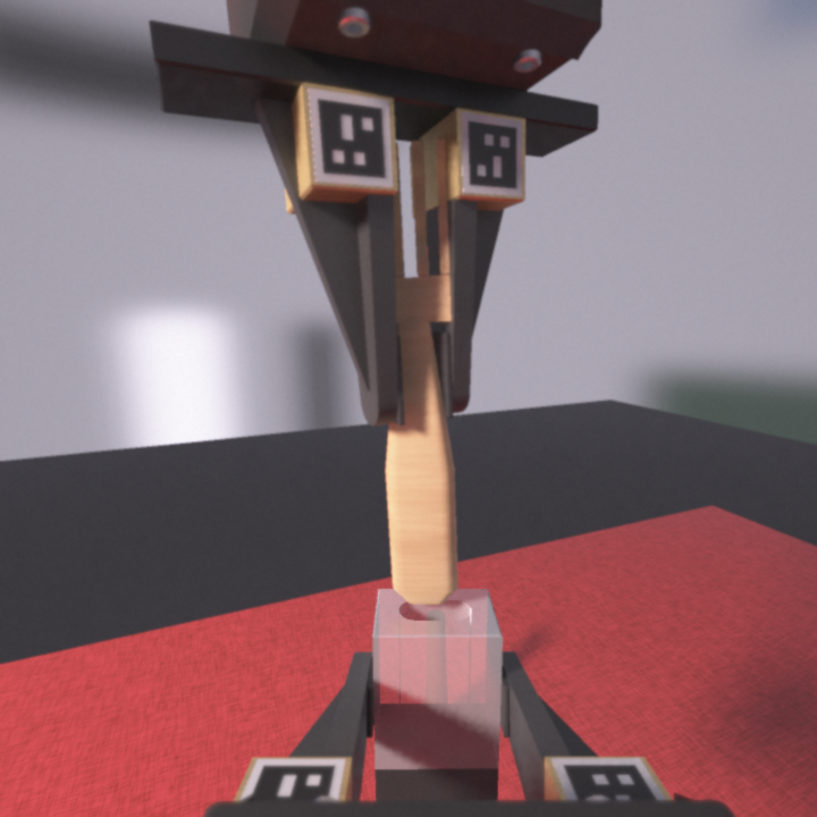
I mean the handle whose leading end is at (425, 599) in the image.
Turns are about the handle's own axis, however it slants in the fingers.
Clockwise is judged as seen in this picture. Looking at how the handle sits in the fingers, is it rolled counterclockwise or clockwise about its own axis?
clockwise
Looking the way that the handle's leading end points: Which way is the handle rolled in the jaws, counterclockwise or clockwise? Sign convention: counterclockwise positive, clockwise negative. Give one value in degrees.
-31
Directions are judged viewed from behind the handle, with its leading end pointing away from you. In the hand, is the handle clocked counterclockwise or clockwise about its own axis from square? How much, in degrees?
31 deg clockwise
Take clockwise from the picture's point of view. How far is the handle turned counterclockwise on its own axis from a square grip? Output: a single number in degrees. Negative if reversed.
-31
